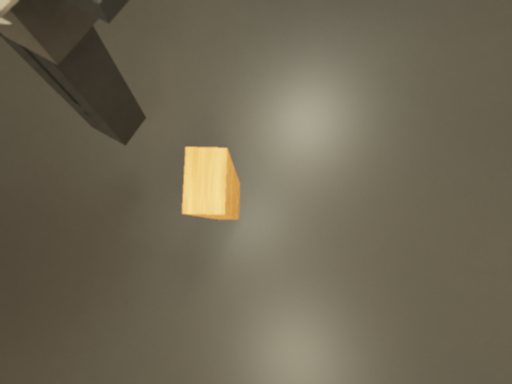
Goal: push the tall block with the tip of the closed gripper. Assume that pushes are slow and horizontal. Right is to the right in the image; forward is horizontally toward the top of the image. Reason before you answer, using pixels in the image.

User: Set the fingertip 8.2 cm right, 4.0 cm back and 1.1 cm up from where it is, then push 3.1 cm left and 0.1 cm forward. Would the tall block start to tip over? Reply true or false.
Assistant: Center of mass: (220, 194)
Path: (263, 189) to (203, 187)
The push is 8.7 cm up, and the edge of the base is 0.9 cm past the center of mass.
Tipping takes table friction over about 0.1, and most tables have more.
Answer: true
